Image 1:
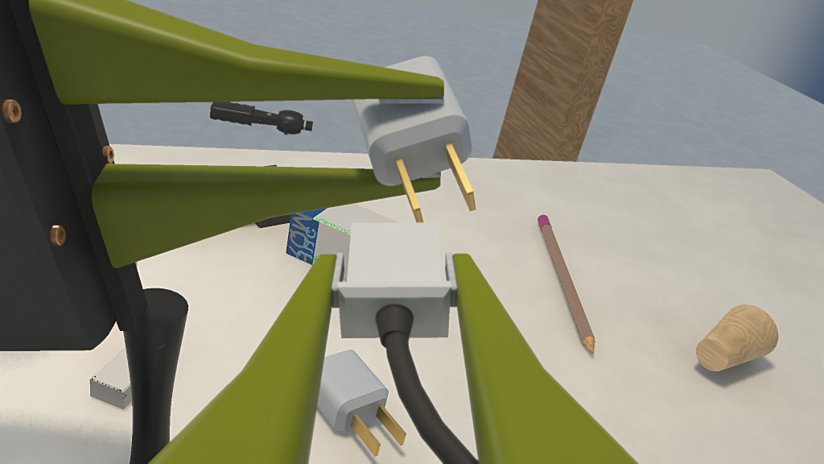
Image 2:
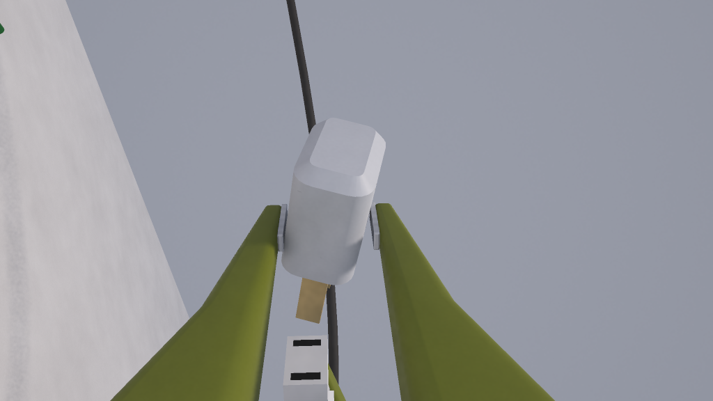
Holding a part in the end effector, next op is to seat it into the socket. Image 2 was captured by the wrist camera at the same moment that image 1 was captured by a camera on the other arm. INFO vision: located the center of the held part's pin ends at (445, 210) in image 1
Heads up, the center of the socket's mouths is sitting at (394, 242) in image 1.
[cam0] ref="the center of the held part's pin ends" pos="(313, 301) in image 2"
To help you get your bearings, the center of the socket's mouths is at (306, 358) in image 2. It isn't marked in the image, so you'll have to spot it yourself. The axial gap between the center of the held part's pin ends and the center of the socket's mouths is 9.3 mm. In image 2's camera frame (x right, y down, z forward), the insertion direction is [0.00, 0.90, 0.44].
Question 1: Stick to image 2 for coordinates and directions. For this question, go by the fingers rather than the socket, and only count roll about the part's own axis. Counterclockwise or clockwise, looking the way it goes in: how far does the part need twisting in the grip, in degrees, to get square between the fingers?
counterclockwise, 13 degrees
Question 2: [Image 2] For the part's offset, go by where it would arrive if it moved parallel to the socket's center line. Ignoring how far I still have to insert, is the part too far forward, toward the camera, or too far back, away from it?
It's too far back.
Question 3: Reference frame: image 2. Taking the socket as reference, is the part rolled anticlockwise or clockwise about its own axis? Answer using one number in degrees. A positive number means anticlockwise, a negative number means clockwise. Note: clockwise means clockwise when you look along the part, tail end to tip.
-12
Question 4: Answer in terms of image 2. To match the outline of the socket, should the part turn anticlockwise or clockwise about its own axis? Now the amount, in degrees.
12° anticlockwise
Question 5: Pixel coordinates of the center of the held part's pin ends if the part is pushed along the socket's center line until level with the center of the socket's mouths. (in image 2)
(314, 329)
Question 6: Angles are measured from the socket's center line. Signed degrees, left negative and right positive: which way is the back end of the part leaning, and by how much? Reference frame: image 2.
+9°
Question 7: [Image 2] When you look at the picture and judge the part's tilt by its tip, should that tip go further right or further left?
The tip should go further right.
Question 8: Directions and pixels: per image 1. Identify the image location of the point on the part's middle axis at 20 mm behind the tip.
(423, 155)
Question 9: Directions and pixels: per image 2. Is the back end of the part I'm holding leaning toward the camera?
Yes.
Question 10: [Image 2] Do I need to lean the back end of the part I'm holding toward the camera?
No.
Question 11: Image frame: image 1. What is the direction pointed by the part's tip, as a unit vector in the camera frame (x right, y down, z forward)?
[0.25, 0.71, -0.66]
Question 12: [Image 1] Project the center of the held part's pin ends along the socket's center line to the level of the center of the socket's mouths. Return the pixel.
(448, 235)
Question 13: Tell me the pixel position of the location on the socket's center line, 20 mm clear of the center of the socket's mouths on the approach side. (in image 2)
(303, 293)
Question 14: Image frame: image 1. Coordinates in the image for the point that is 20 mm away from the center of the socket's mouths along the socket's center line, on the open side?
(394, 191)
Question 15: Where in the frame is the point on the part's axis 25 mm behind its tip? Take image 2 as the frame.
(327, 232)
